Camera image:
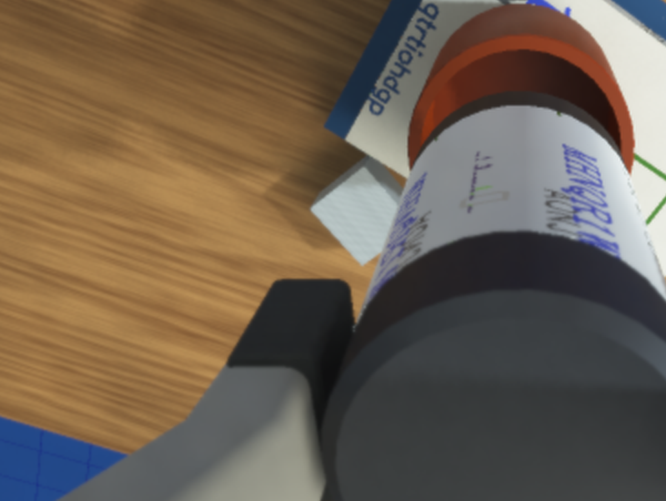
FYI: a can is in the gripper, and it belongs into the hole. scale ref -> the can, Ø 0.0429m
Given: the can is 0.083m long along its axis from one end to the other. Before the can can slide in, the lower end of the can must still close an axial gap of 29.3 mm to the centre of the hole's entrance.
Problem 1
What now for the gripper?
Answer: It's lined up and straight, so guide it straight in.
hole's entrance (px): (520, 154)
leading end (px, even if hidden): (518, 201)
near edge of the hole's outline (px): (521, 49)
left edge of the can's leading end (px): (419, 200)
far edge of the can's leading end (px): (518, 290)
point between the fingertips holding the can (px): (518, 347)
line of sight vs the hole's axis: 17.4°
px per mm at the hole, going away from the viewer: 4.4
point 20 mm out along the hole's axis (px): (520, 185)
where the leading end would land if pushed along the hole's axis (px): (519, 154)
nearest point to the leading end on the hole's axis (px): (520, 201)
